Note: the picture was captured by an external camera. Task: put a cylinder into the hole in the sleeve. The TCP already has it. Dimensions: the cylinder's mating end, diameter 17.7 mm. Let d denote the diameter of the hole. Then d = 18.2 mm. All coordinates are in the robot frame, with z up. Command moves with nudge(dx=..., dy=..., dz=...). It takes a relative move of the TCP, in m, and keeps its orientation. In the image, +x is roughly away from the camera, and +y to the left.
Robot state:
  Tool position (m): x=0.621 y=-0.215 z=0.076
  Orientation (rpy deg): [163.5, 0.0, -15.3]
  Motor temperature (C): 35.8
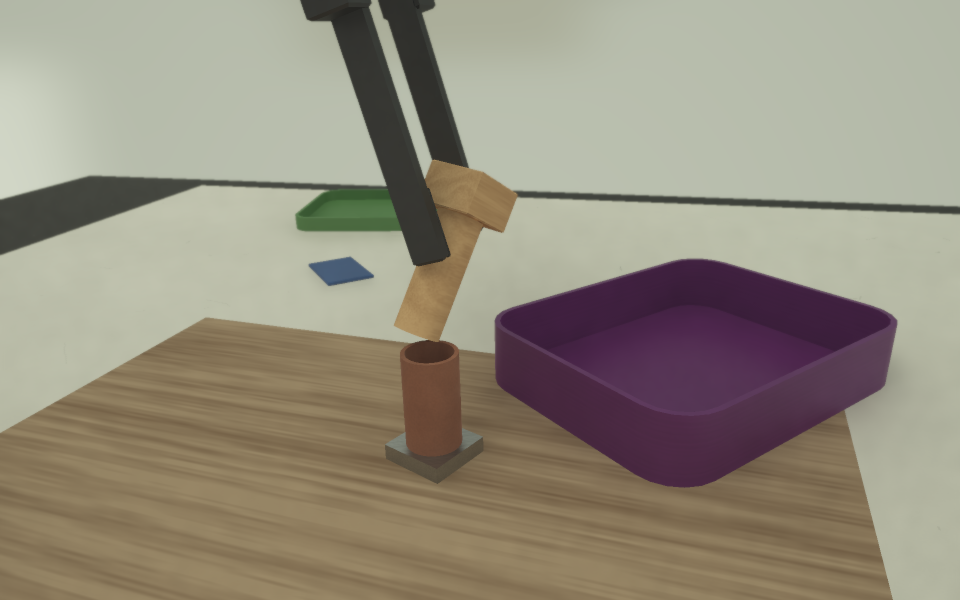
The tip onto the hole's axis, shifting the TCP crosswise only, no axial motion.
nudge(dx=-0.006, dy=-0.005, dz=0.000)

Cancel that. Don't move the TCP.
nudge(dx=0.000, dy=0.000, dz=0.000)
